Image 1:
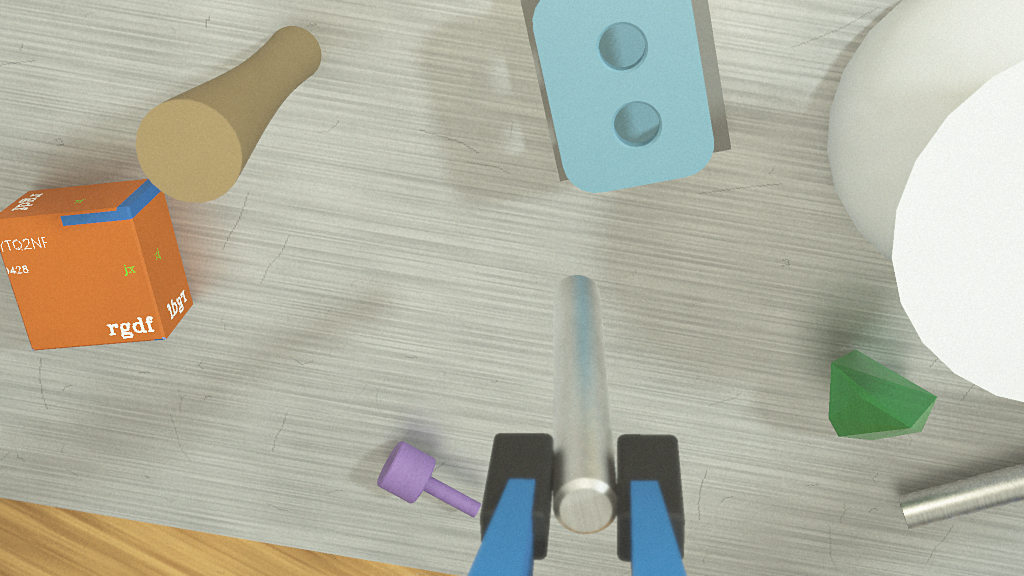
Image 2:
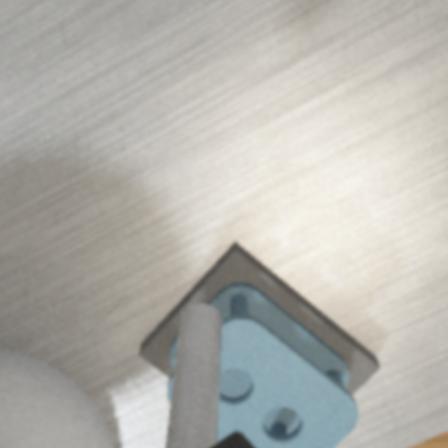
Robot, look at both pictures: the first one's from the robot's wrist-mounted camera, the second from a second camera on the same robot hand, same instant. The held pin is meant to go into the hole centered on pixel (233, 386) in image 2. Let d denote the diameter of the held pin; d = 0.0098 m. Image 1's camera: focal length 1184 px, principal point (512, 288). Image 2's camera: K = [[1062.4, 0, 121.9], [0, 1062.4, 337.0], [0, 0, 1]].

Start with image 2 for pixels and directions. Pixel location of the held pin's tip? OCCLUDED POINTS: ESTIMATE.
(201, 320)
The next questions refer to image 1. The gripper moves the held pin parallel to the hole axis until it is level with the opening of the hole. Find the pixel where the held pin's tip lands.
(580, 246)
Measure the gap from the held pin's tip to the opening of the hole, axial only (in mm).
26.4
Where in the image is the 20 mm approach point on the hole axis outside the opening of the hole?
(638, 153)
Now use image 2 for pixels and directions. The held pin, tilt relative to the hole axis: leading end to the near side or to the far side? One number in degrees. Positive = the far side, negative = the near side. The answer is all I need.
-3
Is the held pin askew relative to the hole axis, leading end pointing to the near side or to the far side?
Near side
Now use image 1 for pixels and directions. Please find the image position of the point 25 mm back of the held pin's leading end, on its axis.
(579, 346)
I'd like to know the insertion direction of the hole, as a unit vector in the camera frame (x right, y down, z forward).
[0.08, -0.41, 0.91]
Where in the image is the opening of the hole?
(636, 125)
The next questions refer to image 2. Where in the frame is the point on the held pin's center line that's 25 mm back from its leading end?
(197, 372)
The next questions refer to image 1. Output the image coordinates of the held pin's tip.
(576, 294)
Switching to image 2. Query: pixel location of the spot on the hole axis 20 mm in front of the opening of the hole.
(234, 422)
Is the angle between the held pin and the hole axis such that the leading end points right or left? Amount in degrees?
1 degree right
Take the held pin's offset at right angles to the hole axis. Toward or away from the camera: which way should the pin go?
Away from the camera
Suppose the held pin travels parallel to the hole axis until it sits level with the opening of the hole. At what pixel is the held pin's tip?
(203, 279)
